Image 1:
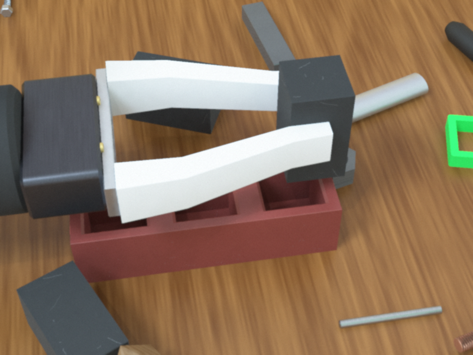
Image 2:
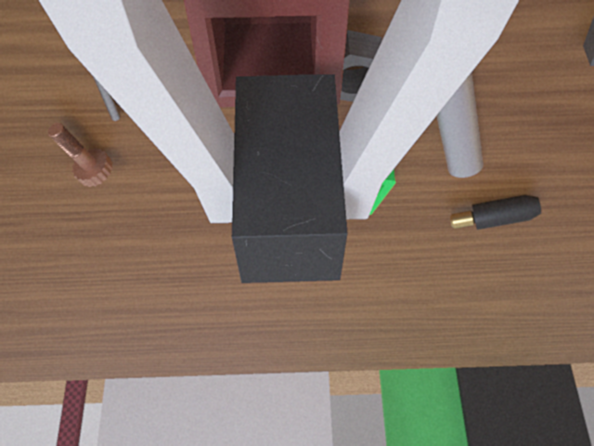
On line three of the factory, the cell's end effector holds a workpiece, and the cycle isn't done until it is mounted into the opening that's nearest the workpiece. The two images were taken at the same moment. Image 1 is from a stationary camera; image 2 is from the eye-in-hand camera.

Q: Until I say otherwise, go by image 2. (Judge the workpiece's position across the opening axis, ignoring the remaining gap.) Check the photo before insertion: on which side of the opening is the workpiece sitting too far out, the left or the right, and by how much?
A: The right, 6.5 mm

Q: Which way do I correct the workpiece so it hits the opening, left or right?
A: left

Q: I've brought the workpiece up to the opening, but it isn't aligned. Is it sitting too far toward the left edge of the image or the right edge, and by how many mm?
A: The right edge, 6.5 mm

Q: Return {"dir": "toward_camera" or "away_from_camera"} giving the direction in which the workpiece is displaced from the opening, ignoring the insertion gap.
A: {"dir": "away_from_camera"}

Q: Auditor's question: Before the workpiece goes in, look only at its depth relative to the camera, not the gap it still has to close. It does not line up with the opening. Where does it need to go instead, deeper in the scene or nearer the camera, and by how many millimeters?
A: Nearer the camera, 11.9 mm

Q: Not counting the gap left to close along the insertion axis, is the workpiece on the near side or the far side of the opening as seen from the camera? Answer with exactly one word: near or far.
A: far
